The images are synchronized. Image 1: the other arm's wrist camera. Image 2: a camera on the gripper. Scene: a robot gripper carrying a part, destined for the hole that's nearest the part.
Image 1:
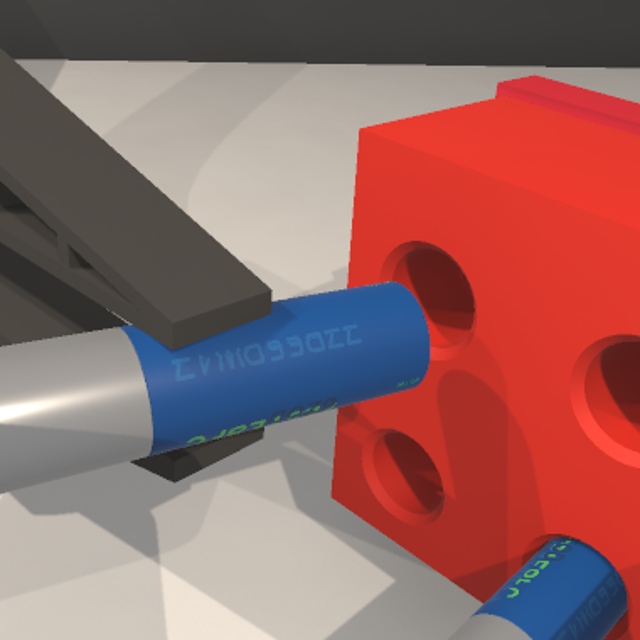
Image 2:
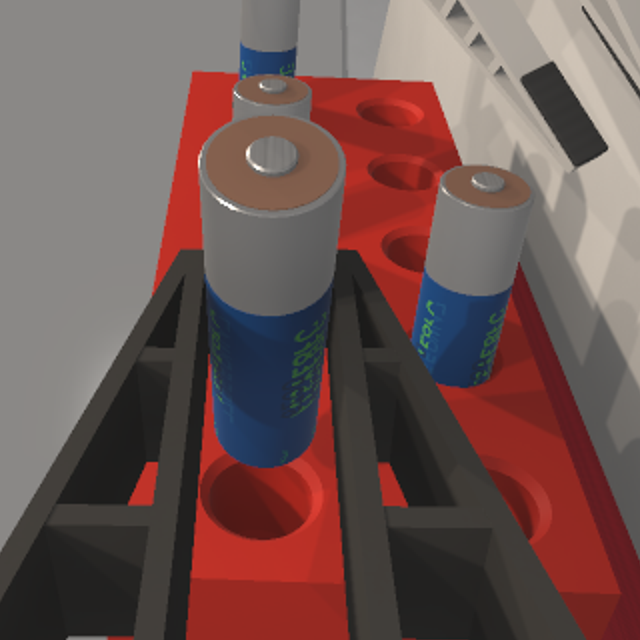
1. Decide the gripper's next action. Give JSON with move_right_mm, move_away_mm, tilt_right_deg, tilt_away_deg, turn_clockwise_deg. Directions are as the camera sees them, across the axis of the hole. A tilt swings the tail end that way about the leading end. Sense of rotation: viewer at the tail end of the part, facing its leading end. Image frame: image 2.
{"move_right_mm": 0.2, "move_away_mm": -4.7, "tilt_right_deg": 1, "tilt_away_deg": 16, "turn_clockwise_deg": 0}

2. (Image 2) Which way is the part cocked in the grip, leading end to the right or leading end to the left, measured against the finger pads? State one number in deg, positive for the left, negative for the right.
1
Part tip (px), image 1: (400, 335)
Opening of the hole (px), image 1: (425, 302)
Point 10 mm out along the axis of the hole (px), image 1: (389, 319)
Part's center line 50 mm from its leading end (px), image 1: (93, 400)
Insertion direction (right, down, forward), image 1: [0.65, -0.36, 0.67]
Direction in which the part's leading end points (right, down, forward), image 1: [0.83, -0.20, 0.52]
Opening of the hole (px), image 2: (261, 491)
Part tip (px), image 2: (265, 422)
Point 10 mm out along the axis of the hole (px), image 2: (264, 452)
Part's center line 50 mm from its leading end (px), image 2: (270, 240)
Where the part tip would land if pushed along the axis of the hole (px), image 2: (261, 471)
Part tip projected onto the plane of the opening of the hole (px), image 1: (446, 312)

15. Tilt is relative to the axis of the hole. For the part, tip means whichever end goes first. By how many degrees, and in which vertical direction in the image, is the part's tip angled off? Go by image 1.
12° down

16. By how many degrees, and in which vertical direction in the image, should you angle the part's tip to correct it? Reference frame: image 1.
12° up

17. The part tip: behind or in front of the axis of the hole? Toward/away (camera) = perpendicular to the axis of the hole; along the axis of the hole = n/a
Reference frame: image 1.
In front

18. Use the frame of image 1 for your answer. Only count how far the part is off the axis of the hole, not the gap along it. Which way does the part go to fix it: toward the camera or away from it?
Away from the camera, 3.4 mm.
